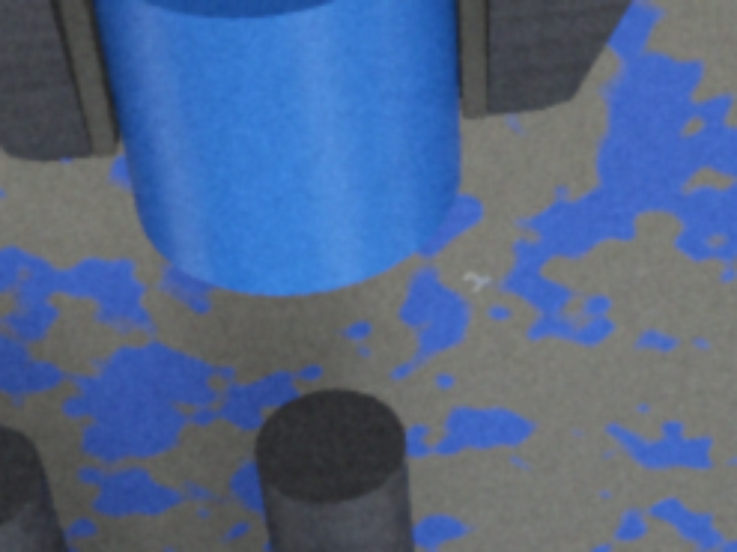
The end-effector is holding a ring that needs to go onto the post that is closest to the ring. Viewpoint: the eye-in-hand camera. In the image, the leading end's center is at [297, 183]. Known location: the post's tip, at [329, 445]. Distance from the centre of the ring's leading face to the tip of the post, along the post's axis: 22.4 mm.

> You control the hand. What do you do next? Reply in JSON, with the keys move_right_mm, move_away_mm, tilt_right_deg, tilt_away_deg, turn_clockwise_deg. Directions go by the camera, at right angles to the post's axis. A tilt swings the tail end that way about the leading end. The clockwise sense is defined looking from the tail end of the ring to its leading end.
{"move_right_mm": 0.0, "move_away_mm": 0.0, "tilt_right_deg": 0, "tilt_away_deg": 0, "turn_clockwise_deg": 0}
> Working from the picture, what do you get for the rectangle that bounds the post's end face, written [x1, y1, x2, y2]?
[254, 389, 405, 503]
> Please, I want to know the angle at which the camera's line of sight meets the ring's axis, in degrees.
50 deg
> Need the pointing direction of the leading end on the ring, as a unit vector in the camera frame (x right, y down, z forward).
[0.11, 0.56, 0.82]
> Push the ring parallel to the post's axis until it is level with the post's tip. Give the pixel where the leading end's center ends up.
[329, 445]
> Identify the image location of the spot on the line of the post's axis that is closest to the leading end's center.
[297, 183]
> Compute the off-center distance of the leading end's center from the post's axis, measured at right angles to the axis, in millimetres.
0 mm
